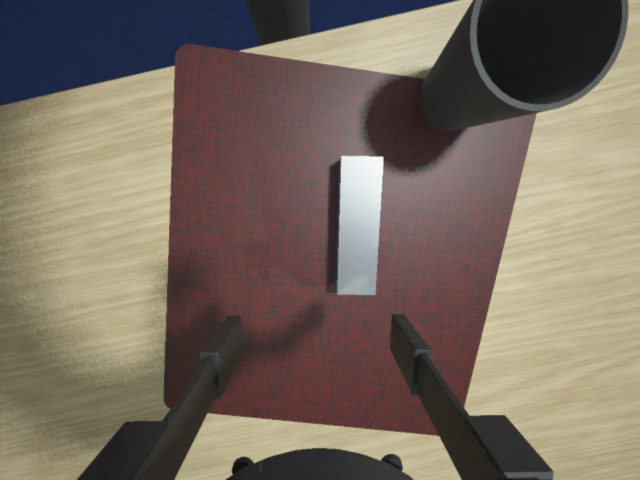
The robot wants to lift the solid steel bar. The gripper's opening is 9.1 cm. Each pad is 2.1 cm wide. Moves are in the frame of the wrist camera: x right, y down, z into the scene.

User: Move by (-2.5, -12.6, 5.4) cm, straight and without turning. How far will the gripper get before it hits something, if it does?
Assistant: All the way

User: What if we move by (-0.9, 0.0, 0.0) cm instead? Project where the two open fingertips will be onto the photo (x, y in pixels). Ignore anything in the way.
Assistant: (227, 334) and (375, 332)

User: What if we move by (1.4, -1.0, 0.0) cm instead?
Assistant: (265, 318) and (413, 316)
